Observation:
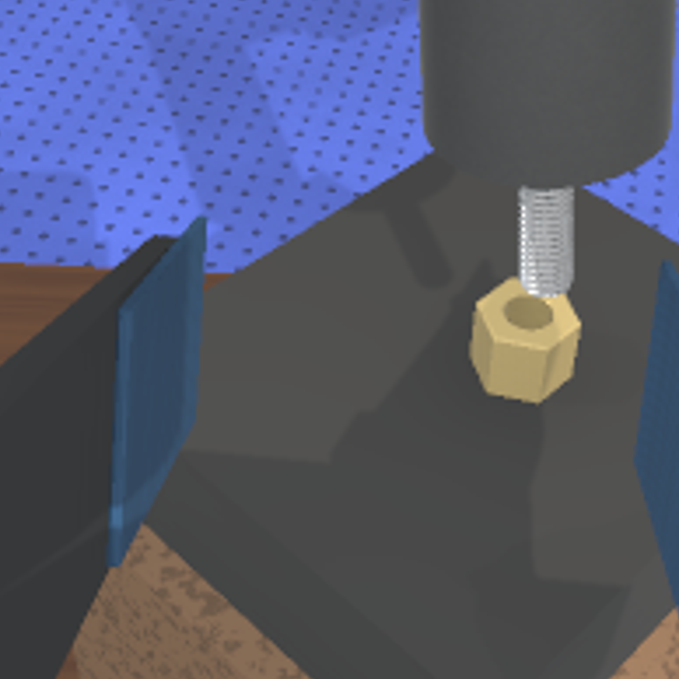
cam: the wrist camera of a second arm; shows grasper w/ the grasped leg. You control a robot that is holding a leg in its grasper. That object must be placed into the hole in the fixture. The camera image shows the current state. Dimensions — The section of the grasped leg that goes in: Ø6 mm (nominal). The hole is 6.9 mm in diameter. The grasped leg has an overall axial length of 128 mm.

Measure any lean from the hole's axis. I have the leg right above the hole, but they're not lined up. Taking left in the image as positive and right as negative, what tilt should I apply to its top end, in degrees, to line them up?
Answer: -7°
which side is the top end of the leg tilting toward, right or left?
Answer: left
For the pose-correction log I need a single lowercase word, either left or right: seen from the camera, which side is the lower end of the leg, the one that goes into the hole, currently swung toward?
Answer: right
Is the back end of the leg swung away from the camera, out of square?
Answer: Yes
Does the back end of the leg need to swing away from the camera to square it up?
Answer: No
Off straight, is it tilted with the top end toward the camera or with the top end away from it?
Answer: Top away
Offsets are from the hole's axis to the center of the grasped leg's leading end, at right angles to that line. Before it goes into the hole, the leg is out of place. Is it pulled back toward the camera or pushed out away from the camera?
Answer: Pulled back
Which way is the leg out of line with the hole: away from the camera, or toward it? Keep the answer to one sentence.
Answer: It is out of line toward the camera.
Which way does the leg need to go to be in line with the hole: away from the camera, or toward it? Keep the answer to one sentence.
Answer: It needs to go away from the camera.
